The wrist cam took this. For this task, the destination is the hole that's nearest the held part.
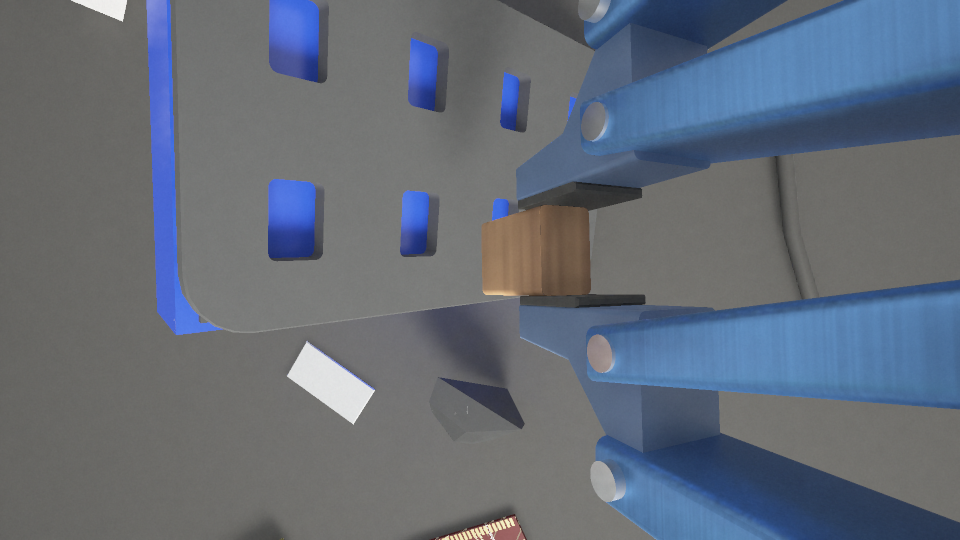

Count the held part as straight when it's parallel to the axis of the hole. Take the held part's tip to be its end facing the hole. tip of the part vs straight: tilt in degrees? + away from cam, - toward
+19.7°

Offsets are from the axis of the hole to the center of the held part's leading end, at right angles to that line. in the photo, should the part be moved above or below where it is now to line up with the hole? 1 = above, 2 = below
1

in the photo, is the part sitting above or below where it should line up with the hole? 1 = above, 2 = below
2

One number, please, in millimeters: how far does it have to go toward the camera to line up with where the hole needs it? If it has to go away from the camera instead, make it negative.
+3.0 mm

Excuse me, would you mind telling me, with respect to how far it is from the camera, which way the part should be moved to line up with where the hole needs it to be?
Nearer the camera

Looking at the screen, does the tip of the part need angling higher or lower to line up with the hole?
Higher

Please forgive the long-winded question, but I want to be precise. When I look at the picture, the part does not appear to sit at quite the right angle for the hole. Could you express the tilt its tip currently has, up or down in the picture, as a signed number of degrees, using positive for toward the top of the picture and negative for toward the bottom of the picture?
-9.6°
